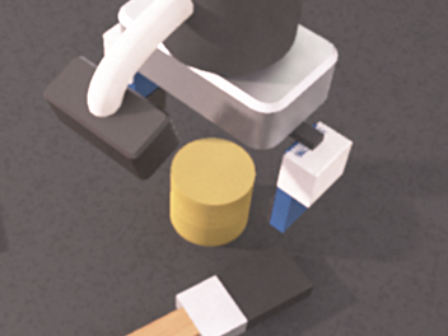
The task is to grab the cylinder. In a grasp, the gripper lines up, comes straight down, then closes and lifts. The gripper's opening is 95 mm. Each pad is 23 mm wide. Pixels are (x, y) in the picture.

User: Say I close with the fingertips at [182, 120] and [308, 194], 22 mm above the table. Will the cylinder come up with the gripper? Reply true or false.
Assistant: false
